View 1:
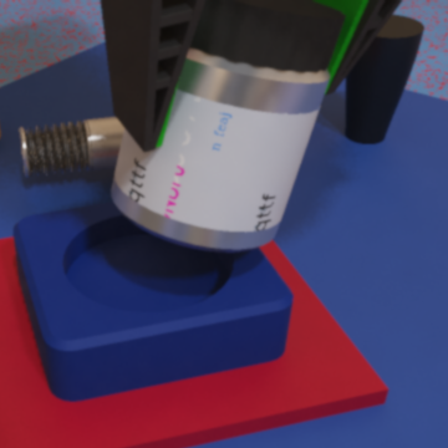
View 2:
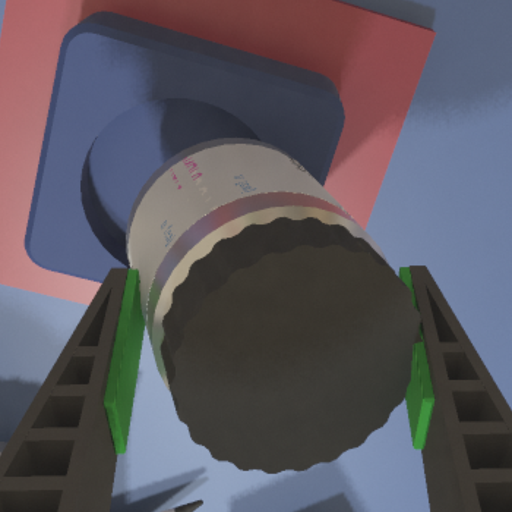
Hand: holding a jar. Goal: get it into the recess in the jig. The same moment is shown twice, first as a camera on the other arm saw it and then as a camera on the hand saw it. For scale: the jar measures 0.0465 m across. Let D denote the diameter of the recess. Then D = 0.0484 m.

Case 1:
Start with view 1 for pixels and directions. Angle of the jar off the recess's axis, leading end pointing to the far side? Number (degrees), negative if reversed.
-9
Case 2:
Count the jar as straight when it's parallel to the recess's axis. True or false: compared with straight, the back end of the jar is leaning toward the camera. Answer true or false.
false
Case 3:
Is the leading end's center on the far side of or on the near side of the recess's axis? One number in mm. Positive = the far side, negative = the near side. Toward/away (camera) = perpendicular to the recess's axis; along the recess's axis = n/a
3.3
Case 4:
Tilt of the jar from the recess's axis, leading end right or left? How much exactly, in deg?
12° left
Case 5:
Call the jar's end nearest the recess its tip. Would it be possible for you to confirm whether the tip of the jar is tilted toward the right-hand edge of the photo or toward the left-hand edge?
It is tilted toward the left-hand edge.
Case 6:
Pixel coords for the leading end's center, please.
(192, 215)
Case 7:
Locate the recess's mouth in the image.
(147, 258)
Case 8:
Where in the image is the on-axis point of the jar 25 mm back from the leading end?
(216, 128)
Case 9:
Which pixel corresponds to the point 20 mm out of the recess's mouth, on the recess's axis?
(147, 197)
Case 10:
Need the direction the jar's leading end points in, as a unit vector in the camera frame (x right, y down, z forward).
[-0.19, 0.85, 0.49]
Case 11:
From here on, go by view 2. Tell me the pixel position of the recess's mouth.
(180, 195)
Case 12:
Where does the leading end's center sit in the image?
(226, 231)
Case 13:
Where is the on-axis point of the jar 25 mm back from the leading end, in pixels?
(253, 278)
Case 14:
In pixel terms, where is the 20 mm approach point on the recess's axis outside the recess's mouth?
(171, 227)
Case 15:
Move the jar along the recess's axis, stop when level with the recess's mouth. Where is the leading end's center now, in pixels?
(228, 211)
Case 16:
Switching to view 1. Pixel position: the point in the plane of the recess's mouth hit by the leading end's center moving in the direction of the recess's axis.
(190, 252)
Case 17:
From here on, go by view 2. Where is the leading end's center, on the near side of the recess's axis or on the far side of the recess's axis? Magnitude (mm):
1.6 mm to the far side
